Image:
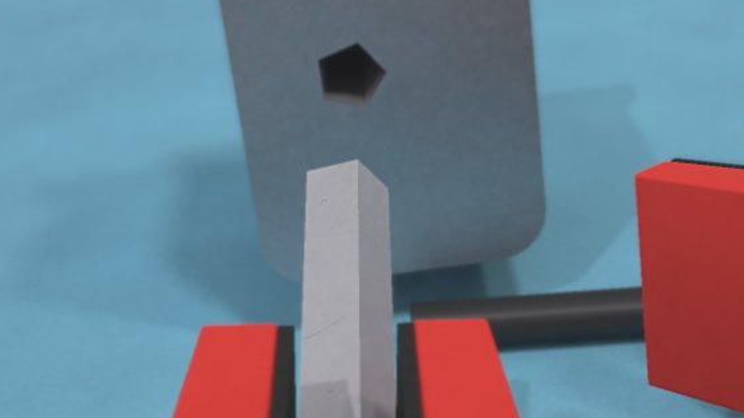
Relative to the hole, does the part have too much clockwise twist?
Yes.
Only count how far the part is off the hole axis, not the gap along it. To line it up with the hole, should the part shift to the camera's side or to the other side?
the other side
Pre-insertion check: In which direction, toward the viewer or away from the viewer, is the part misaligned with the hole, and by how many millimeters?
Toward the viewer, 1 mm
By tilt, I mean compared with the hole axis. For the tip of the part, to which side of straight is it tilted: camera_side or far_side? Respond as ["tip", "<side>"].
["tip", "camera_side"]
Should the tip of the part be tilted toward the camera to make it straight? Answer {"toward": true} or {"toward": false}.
{"toward": false}
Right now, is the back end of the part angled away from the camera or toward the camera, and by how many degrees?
Away from the camera, 21 degrees
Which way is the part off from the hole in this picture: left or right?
left
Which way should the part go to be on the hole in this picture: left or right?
right
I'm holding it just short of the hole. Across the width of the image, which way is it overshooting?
To the left.
